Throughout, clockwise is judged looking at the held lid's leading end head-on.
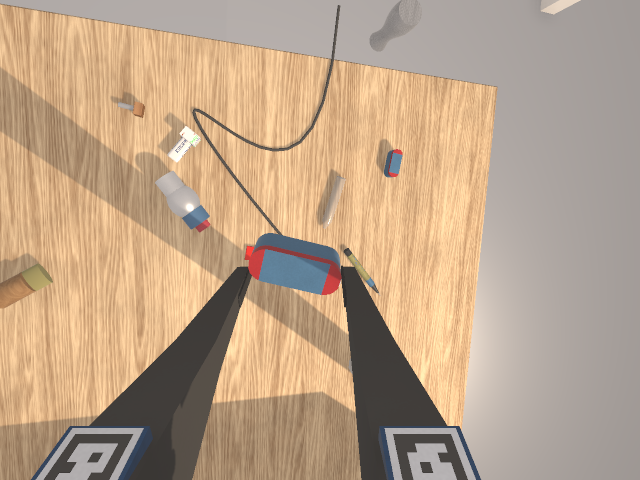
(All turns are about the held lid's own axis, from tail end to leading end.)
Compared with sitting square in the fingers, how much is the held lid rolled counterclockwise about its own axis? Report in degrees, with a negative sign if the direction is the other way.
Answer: 14.7
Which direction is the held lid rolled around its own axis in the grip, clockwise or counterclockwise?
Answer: Counterclockwise
